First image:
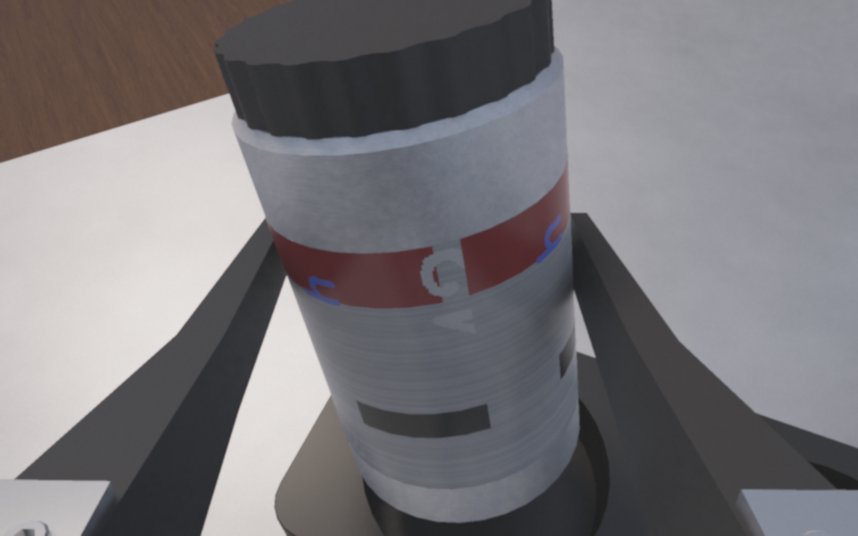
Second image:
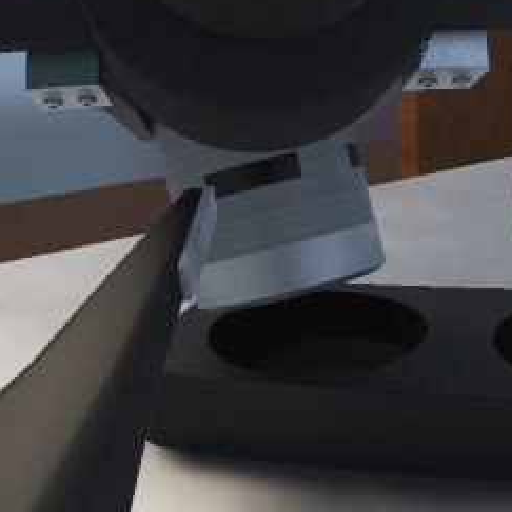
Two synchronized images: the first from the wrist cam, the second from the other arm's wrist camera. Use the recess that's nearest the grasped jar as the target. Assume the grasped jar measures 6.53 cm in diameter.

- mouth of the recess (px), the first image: (484, 456)
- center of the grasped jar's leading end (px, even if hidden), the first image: (464, 423)
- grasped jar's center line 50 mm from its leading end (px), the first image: (436, 287)
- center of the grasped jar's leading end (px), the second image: (293, 289)
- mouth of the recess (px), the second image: (317, 328)
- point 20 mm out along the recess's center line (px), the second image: (314, 272)
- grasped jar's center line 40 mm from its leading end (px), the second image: (264, 173)
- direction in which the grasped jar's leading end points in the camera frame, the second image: [0.25, 0.97, -0.04]
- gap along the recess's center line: 13.2 mm
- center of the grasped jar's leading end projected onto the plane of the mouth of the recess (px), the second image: (295, 325)
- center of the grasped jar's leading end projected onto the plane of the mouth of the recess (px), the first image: (461, 442)
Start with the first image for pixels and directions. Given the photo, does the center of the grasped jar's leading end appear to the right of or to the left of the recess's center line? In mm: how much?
left, 7.6 mm
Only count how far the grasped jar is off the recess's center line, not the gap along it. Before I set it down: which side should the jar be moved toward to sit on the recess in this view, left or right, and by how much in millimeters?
Right, 7.6 millimeters
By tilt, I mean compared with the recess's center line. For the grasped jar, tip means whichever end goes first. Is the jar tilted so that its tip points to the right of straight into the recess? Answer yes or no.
yes
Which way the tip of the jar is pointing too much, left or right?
It points too much to the right.
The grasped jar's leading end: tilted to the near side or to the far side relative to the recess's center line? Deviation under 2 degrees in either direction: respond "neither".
near side
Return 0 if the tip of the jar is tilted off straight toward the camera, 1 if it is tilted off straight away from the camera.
0
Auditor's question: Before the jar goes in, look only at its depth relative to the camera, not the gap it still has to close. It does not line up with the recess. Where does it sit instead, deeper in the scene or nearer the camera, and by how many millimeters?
Deeper in the scene, 3.1 mm
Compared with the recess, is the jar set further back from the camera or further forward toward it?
Further back
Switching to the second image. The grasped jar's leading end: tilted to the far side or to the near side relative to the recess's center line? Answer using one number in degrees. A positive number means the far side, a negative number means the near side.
-15
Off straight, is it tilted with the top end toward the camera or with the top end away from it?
Top away
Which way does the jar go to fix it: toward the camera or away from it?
Toward the camera, 3.8 mm.
